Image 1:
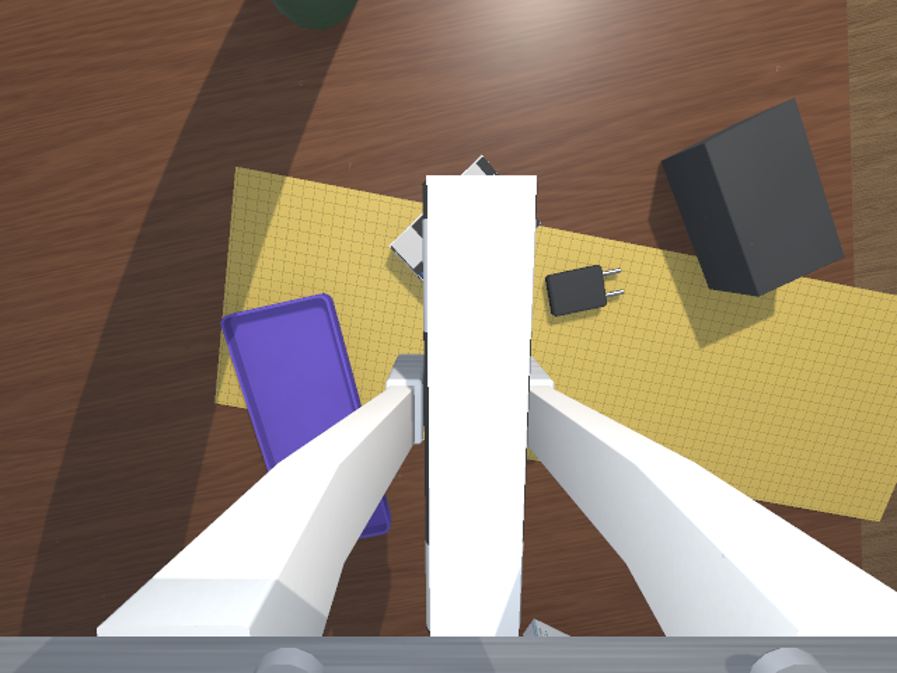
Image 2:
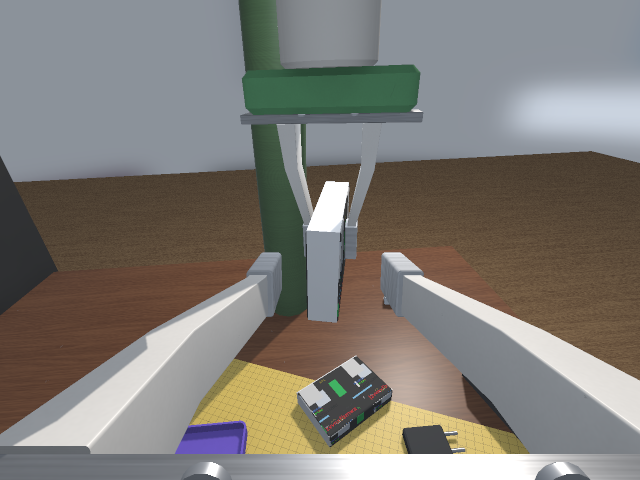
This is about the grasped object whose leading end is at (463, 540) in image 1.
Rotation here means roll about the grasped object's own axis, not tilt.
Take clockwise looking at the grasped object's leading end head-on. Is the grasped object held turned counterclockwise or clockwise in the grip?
clockwise
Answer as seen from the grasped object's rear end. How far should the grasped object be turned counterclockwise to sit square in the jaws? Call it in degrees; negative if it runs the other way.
-1.6
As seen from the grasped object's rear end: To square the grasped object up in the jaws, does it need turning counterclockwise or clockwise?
clockwise
